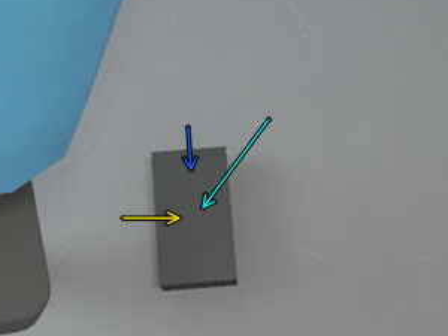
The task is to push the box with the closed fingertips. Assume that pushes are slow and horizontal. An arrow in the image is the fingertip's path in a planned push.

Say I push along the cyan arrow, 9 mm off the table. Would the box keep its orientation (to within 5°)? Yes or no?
No
